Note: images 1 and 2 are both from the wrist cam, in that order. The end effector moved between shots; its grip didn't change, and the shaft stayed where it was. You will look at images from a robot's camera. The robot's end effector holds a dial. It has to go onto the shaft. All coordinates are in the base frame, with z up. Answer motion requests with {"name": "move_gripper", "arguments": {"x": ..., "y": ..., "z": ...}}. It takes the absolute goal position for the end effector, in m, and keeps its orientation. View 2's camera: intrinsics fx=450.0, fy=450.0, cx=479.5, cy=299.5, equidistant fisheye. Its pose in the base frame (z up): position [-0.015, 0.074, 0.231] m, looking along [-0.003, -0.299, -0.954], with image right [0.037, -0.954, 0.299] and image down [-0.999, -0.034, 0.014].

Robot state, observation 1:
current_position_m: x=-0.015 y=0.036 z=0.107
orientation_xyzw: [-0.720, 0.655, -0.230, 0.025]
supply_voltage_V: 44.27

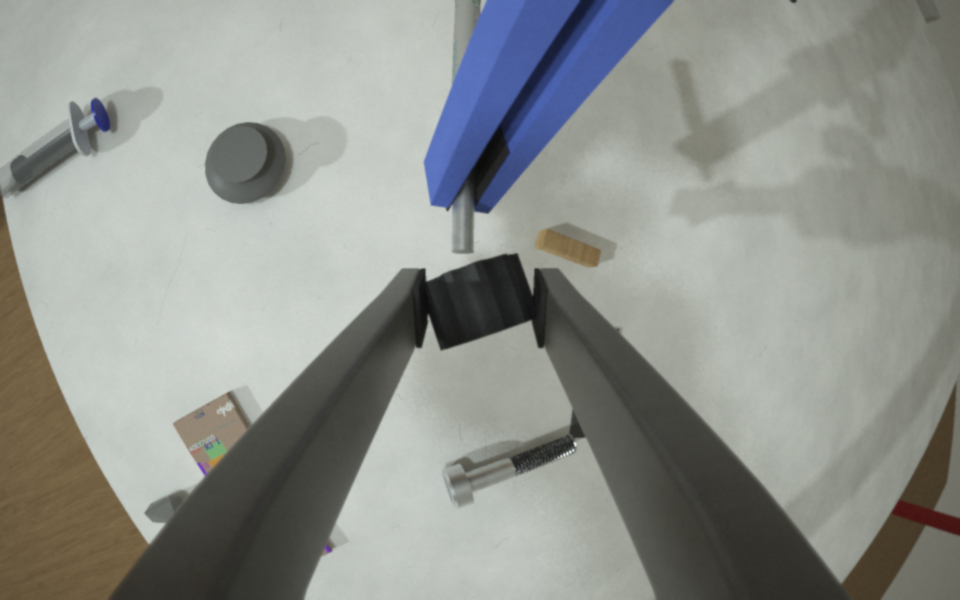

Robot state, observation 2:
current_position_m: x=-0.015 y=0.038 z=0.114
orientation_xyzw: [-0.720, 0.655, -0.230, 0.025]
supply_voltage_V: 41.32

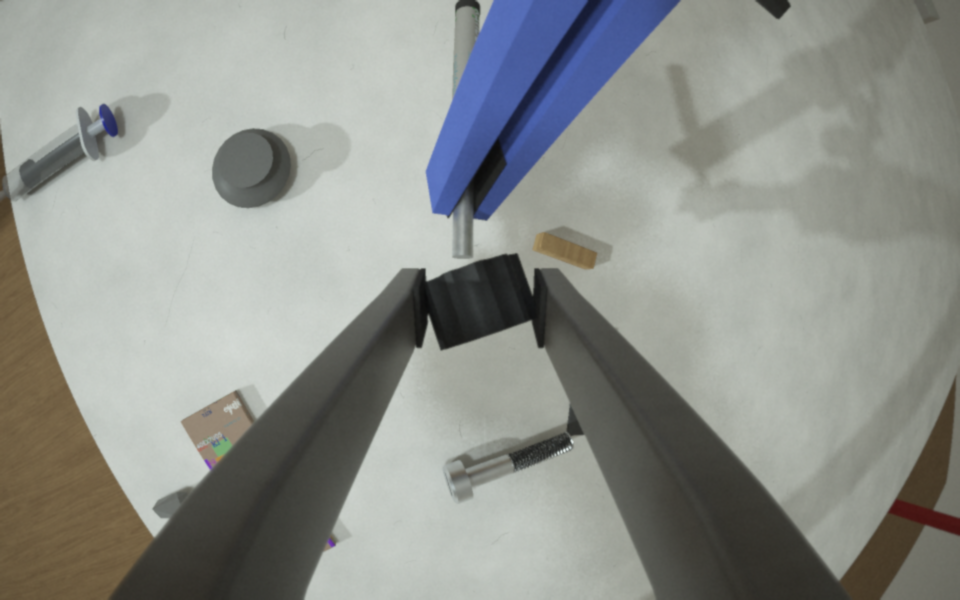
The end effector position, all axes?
x=-0.015 y=0.038 z=0.114
